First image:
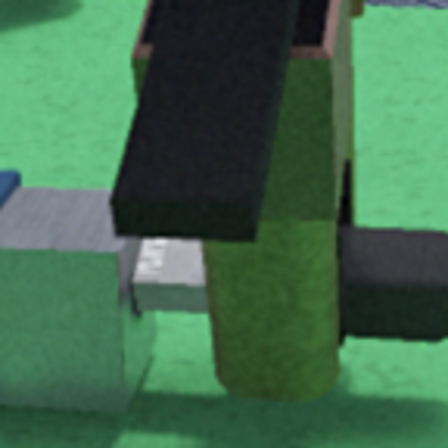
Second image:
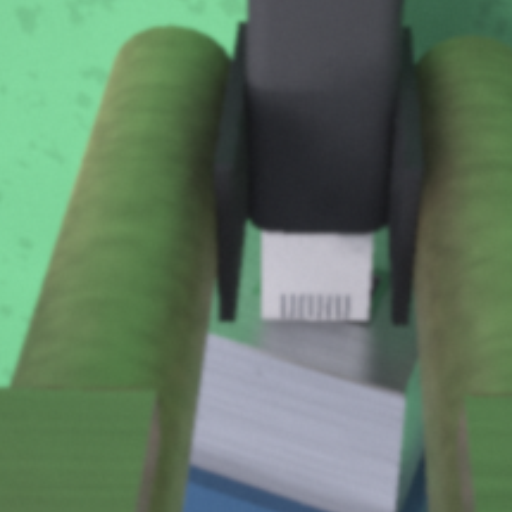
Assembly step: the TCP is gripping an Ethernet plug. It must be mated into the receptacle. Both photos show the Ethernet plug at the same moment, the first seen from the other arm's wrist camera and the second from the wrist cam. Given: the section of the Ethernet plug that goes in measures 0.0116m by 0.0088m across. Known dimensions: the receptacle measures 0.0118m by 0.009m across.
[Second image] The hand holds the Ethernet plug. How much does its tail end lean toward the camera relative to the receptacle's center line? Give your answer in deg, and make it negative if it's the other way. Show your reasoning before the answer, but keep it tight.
If it were straight, the Ethernet plug would be seen about 44° from end-on
It's seen about 45° from end-on
Its tail end leans 45 - 44 = 1° away from the camera, so its tip points toward the camera
Answer: -1
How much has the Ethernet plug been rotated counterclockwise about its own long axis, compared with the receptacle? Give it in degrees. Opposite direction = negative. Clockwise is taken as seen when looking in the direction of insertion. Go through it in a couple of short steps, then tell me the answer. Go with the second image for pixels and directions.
Across its tip, its midline runs from (263, 298) to (367, 300)
Matched to the receptacle, that would run from (268, 285) to (364, 313)
So it's rolled about 20° counterclockwise
Answer: 20
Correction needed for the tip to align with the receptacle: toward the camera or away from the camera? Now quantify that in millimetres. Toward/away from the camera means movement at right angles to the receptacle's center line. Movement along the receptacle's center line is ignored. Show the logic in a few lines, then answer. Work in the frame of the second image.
The second image: tip at (315, 299), receptacle at (324, 283)
The first image: tip at (140, 270), receptacle at (139, 286)
Let g be the gap along the axis, d the offset away from the second image's camera, and s the offset to the right in the second image
s ≈ -0.9 mm
In the second image it looks -1.7 mm out along the axis: 0.7 g + 0.71 d = -1.7
In the first image it looks 0.0 mm out along the axis: 0.98 g + 0.14 d - 0.14 s = 0.0
Solving: g = 0.2 mm, d = -2.6 mm
Answer: Away, 2.6 mm
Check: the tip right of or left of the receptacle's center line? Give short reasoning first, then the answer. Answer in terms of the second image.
Tip at (315, 299), receptacle at (324, 283)
Gap along the axis ≈ 0.3 mm
Pushed straight in, it lands at (315, 300)
Its miss has a component of 7.9 px left
Scale that way ≈ 8.83 px/mm
Offset = 7.9 / 8.83 = 0.9 mm
Answer: Left
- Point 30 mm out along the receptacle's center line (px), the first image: (327, 294)
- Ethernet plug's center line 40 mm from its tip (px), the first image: (395, 284)
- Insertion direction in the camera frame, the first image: [-0.96, -0.05, 0.26]
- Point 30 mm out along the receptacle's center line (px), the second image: (332, 68)
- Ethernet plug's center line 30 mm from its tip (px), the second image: (323, 78)
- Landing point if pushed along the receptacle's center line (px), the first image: (138, 270)
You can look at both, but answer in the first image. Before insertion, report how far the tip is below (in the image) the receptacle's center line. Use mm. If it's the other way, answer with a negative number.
-2.6
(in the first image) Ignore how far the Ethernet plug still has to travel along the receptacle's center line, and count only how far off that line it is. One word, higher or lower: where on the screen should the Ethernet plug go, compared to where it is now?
lower
